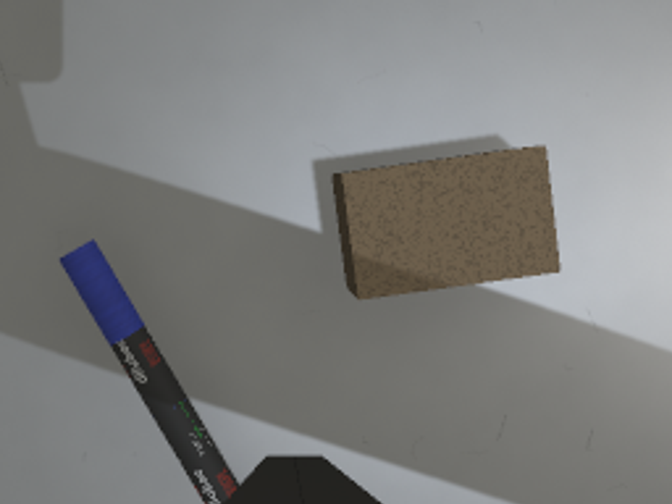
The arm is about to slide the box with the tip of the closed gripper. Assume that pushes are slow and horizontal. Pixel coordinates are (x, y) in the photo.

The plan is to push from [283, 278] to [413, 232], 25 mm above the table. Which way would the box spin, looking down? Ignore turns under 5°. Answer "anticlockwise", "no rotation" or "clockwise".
no rotation
